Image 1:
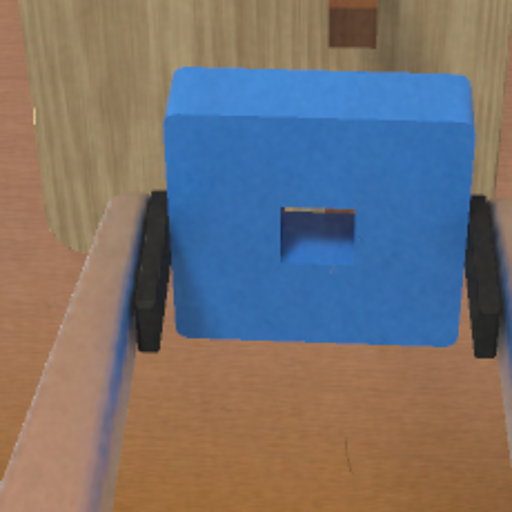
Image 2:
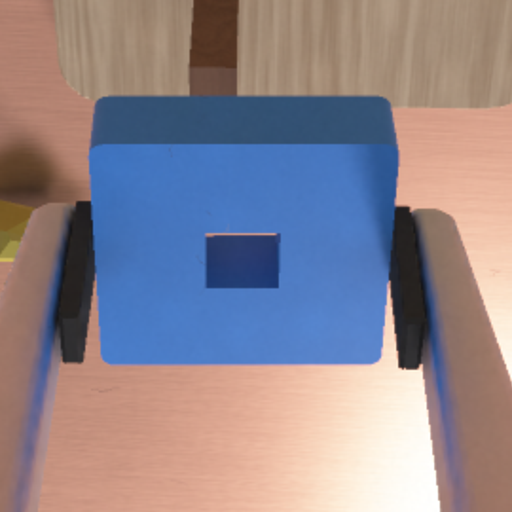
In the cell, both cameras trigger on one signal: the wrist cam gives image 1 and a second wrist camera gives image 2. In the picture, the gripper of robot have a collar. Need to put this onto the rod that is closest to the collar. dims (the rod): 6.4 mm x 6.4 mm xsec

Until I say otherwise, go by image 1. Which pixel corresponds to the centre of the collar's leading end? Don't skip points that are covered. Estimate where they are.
(319, 185)
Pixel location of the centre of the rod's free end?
(352, 28)
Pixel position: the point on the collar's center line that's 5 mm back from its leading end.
(318, 213)
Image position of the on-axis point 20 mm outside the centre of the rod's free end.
(354, 121)
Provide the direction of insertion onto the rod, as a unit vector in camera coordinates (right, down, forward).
[0.03, -0.56, 0.83]
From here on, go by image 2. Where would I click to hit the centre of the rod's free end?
(212, 87)
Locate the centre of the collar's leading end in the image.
(241, 208)
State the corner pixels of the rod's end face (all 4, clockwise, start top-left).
(188, 67), (236, 67), (236, 106), (189, 106)
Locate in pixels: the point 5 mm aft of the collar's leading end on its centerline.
(242, 237)
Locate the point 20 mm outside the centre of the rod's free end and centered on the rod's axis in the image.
(208, 182)
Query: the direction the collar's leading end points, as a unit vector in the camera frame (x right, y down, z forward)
[0.00, -0.56, 0.83]
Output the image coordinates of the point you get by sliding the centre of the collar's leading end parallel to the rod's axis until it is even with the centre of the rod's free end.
(243, 69)
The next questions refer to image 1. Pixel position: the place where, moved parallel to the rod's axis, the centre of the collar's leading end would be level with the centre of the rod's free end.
(321, 46)
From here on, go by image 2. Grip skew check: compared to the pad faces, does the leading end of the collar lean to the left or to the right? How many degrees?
Left, 1°
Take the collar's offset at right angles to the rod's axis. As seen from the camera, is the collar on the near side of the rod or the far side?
near
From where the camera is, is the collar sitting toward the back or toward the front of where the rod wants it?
front
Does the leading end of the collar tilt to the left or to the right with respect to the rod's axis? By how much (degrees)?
Left, 1°
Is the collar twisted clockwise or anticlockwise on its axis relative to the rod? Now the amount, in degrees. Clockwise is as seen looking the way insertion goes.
0°
